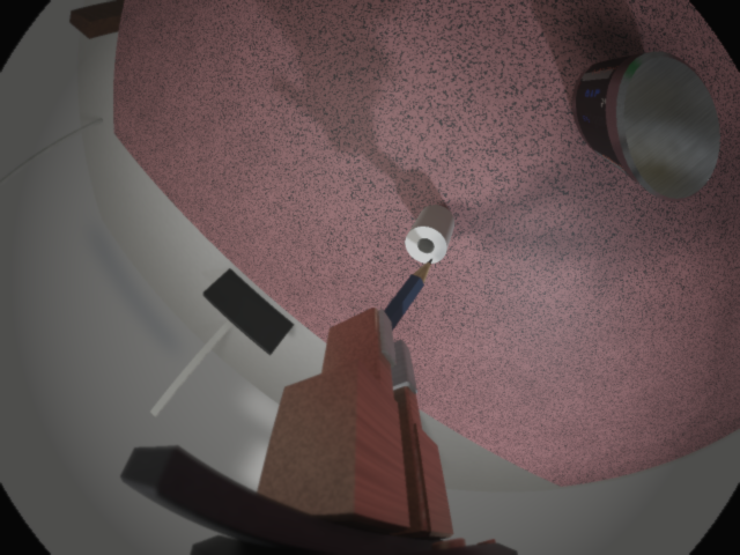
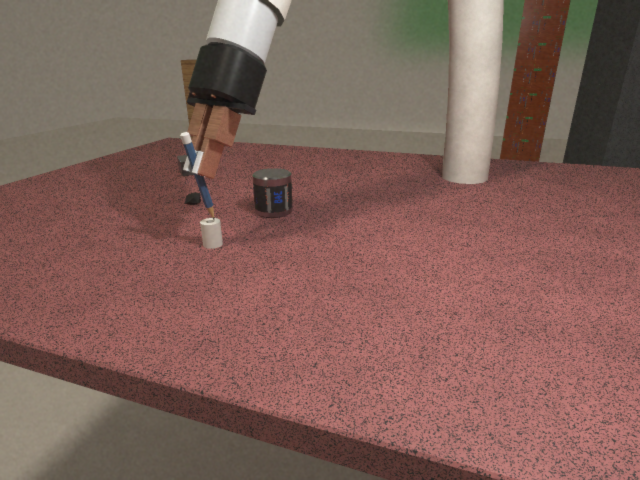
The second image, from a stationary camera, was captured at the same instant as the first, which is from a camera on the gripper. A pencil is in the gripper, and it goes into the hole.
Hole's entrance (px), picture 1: (425, 245)
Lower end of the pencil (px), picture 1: (432, 258)
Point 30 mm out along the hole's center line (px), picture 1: (409, 280)
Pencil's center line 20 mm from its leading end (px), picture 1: (414, 283)
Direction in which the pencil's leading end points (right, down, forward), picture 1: [0.56, -0.63, 0.54]
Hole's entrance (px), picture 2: (210, 221)
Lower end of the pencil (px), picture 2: (214, 220)
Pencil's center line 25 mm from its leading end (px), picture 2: (207, 201)
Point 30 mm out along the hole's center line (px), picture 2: (207, 196)
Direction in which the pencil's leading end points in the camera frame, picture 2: [0.16, 0.82, 0.55]
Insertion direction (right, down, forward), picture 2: [0.01, 0.91, 0.42]
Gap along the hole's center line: 3 mm
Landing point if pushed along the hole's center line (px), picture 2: (214, 222)
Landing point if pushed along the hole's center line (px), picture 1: (433, 256)
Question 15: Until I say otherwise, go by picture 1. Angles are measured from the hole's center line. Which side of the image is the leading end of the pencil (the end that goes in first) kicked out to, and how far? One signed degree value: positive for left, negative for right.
-9°
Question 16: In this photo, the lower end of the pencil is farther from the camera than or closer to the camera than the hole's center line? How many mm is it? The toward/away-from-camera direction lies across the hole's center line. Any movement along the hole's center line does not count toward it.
4 mm farther
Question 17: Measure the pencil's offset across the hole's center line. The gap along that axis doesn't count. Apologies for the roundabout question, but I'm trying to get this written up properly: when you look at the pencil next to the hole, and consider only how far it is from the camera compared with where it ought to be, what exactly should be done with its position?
Move it closer to the camera
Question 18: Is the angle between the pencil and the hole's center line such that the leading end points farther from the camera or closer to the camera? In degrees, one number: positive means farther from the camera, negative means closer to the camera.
-9
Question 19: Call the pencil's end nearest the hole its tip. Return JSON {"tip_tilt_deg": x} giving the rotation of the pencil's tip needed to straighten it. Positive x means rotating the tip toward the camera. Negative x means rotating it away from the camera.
{"tip_tilt_deg": -9}
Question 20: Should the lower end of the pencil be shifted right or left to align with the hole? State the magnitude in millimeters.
6 mm left
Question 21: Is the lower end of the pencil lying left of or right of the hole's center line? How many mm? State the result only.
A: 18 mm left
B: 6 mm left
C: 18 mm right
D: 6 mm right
D
